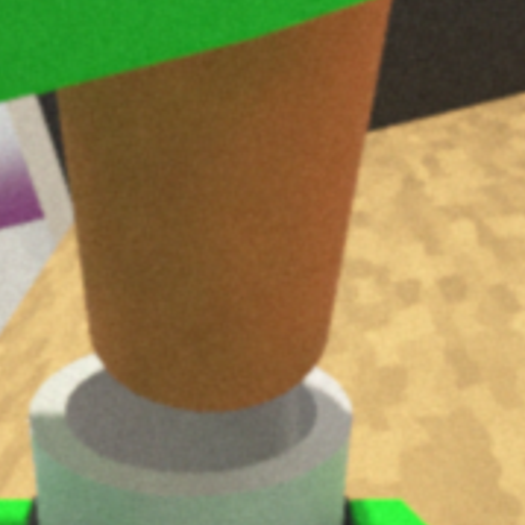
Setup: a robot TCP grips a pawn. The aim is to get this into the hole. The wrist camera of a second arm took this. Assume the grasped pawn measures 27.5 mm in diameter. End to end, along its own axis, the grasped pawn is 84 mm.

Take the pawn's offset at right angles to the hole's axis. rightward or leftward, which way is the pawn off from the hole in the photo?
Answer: rightward

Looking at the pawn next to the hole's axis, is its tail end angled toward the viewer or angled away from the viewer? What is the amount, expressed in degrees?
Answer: toward, 22°

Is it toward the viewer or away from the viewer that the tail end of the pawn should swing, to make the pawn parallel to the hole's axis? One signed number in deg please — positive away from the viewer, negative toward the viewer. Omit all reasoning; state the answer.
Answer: 22
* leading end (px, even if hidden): (208, 321)
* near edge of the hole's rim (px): (188, 473)
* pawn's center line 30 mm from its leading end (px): (214, 77)
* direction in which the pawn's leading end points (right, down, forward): [0.00, 0.65, 0.76]
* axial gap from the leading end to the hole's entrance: 10.6 mm
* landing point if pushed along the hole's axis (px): (207, 402)
